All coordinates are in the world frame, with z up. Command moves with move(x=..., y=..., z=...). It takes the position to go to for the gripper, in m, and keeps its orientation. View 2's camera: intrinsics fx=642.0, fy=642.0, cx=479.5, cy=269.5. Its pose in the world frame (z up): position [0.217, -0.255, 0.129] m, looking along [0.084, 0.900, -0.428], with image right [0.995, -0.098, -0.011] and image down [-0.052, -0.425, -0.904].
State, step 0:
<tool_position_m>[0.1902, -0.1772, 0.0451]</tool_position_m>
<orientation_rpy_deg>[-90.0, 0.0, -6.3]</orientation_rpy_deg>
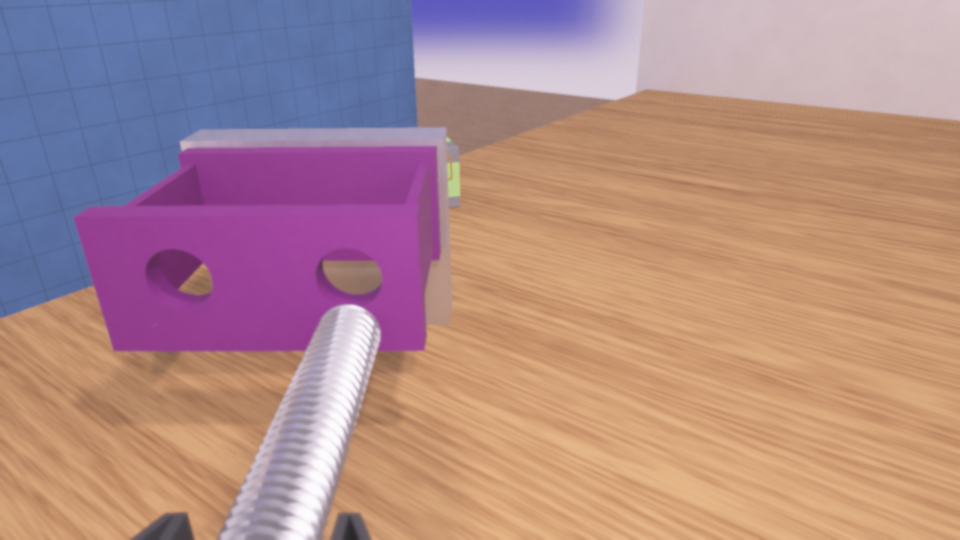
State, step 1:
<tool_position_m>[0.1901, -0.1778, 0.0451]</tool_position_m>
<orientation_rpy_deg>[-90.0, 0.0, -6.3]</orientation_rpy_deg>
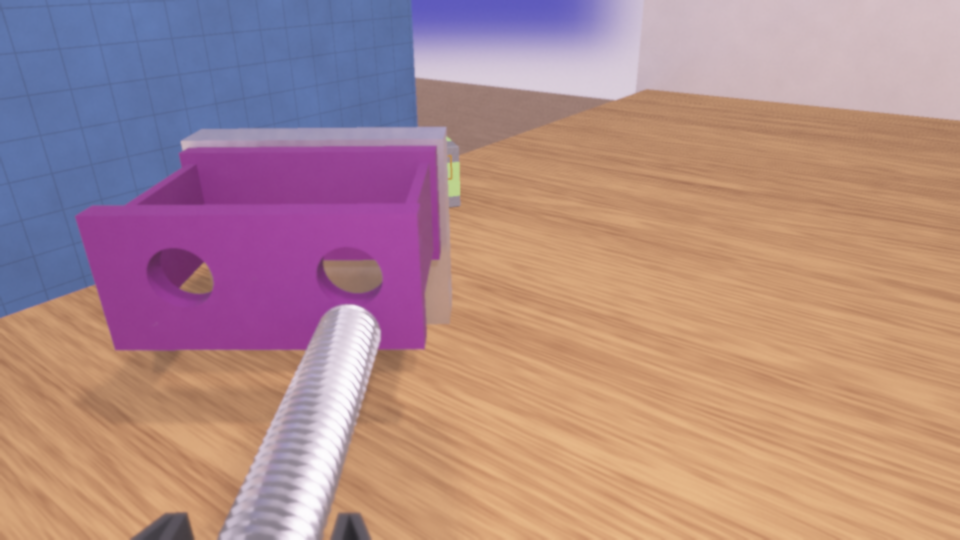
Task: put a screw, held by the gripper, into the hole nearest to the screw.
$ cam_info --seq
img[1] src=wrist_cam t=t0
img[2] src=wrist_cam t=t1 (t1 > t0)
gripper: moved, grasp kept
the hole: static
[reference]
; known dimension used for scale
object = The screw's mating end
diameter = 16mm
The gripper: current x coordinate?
0.1901 m
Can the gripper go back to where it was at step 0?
move(x=0.1902, y=-0.1772, z=0.0451)
